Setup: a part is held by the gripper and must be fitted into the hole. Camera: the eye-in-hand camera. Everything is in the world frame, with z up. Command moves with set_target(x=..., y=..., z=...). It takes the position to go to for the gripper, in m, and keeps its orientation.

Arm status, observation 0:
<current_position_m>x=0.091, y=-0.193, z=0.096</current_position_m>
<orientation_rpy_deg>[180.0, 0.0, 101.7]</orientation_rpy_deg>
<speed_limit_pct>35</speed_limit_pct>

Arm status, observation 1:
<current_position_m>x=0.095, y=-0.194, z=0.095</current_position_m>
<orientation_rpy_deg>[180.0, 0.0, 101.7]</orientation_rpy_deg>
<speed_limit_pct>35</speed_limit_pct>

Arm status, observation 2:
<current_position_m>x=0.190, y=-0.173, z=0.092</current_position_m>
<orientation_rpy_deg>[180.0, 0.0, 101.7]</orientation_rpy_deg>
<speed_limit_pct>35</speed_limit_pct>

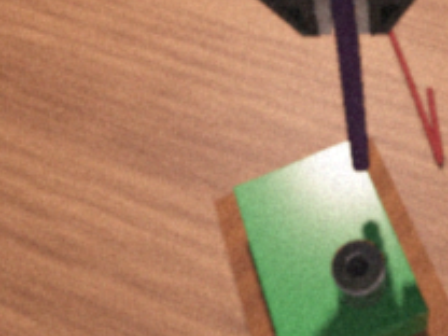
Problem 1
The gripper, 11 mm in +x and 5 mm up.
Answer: set_target(x=0.201, y=-0.173, z=0.097)
